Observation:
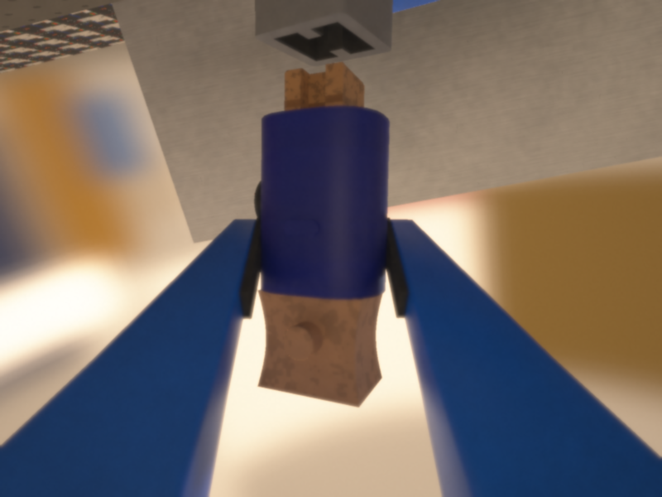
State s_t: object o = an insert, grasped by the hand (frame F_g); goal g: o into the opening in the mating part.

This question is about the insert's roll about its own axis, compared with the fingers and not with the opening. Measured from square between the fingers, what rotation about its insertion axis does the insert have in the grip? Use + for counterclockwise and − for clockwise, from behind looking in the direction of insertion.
25°
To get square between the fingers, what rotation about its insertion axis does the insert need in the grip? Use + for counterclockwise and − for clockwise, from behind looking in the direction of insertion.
-25°
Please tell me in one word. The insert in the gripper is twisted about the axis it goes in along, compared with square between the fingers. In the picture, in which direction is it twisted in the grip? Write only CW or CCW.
CCW
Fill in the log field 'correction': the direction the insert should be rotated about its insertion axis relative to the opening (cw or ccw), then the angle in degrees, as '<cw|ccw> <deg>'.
ccw 9
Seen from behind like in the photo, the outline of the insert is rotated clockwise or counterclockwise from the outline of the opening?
clockwise
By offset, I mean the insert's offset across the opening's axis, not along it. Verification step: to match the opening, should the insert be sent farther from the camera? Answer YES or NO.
NO
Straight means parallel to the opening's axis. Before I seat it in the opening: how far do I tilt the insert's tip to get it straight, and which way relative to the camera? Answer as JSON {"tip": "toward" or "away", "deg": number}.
{"tip": "toward", "deg": 3}
